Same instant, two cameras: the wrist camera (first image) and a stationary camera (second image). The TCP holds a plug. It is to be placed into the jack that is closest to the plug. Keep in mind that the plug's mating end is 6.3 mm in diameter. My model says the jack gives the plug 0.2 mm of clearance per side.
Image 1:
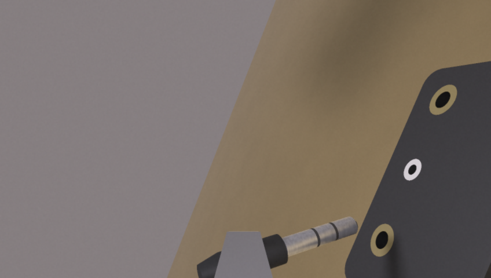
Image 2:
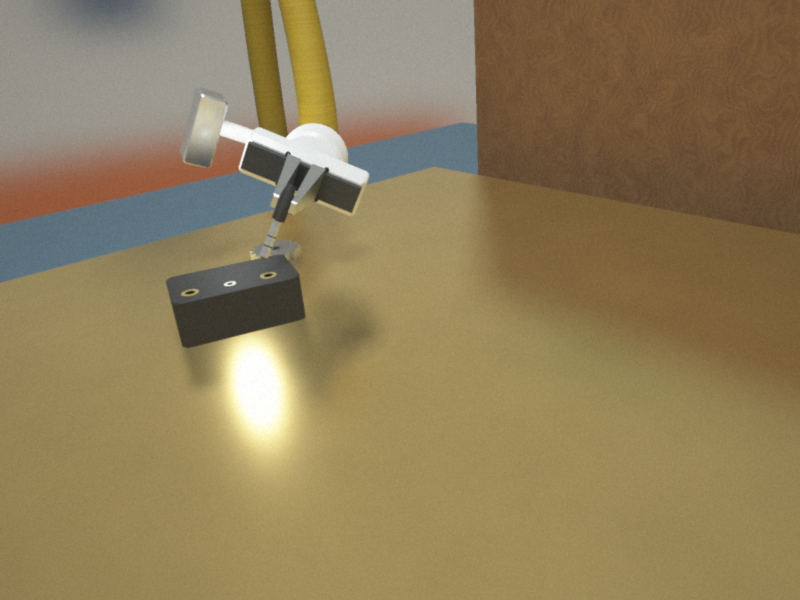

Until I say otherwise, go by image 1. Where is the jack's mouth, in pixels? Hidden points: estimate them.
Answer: (381, 240)

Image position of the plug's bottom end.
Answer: (353, 224)

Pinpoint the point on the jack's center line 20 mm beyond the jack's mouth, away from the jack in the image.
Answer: (336, 221)

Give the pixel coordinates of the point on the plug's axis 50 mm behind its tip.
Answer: (223, 267)

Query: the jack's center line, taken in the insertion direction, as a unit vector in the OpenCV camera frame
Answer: [0.89, 0.40, 0.22]

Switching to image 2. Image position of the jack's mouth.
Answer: (268, 275)

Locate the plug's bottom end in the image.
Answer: (263, 258)

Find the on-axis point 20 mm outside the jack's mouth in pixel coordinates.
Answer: (263, 250)

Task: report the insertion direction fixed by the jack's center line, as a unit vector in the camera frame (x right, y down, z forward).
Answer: [0.08, 0.91, 0.42]

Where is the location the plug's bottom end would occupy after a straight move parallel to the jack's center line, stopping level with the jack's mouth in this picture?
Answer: (266, 275)

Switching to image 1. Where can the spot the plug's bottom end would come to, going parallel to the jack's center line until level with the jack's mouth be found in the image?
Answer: (384, 237)

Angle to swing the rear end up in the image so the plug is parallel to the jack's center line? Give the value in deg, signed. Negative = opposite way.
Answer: 34

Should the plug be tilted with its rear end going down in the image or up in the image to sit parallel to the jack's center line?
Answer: up

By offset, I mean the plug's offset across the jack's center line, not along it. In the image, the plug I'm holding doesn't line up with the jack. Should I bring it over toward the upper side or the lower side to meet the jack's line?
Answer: lower

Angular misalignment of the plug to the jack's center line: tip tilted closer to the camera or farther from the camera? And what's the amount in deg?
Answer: farther, 9°

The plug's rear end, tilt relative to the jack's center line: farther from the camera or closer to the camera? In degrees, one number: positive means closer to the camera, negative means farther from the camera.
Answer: 9
